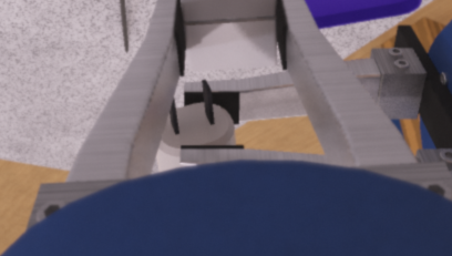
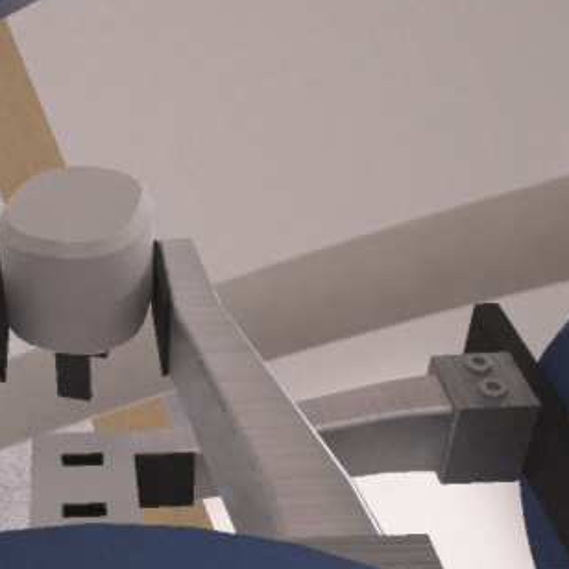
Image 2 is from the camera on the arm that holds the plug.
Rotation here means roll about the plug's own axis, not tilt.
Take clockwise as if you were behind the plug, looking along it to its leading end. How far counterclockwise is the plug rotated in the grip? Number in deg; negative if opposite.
-17
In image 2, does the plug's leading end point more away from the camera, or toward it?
away
